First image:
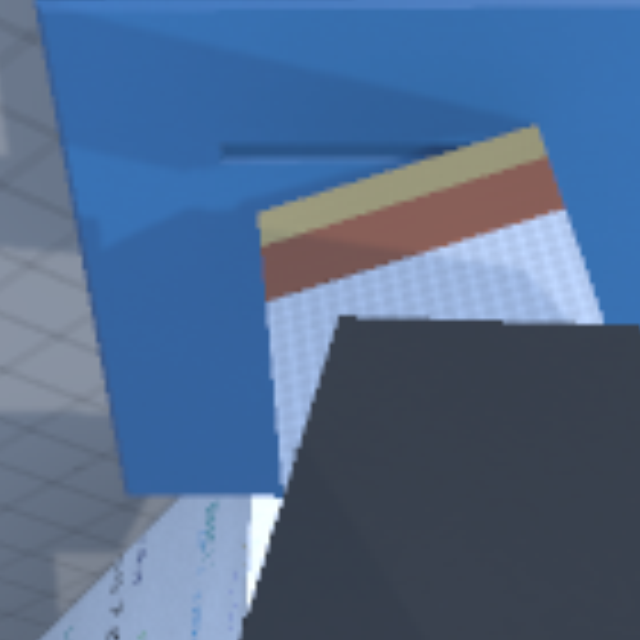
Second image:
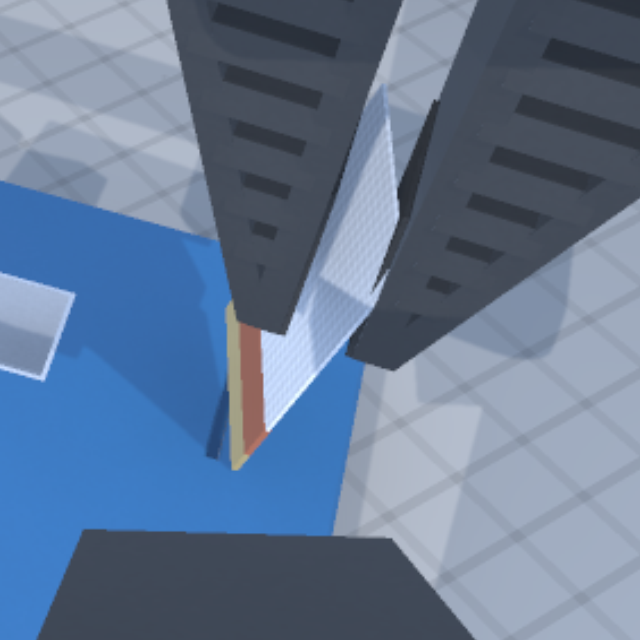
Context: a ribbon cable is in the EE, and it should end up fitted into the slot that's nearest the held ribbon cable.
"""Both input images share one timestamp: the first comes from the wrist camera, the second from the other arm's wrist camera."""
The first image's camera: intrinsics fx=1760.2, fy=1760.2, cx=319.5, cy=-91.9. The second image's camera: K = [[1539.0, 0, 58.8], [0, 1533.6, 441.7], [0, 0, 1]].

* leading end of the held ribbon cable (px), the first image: (398, 172)
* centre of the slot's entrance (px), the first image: (371, 153)
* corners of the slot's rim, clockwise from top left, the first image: (222, 147), (521, 146), (520, 159), (223, 161)
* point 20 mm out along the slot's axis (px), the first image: (369, 371)
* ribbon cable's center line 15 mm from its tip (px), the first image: (425, 305)
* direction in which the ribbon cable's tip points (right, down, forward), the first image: [-0.08, -0.46, 0.88]
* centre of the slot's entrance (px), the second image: (231, 385)
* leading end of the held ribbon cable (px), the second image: (231, 387)
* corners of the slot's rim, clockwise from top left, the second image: (242, 317), (253, 320), (218, 458), (206, 454)
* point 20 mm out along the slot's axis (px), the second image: (269, 271)
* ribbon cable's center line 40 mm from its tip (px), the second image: (380, 190)
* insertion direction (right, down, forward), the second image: [-0.12, 0.60, 0.79]
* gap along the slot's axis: 2 mm
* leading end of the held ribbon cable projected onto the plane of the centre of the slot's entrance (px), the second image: (228, 397)
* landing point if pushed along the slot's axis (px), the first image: (398, 153)
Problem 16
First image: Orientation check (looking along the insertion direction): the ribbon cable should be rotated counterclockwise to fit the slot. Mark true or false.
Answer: False
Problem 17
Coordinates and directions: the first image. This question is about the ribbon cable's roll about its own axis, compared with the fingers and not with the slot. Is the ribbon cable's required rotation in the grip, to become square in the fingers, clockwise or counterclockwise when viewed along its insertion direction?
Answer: Clockwise
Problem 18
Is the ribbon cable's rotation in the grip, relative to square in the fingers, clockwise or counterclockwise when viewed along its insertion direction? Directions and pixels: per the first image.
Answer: Counterclockwise
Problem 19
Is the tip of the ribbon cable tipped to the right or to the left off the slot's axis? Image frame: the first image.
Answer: left
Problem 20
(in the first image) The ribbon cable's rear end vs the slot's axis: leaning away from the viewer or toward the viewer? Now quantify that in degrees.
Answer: toward, 10.6°
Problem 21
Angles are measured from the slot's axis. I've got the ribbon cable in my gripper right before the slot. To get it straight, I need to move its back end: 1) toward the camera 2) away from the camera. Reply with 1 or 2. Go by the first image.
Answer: 2
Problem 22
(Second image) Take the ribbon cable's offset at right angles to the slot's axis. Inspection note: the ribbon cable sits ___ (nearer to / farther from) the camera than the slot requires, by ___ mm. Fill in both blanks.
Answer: Nearer to, 2 mm
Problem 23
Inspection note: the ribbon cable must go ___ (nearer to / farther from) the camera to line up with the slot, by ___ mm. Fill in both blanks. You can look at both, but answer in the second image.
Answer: Farther from, 2 mm
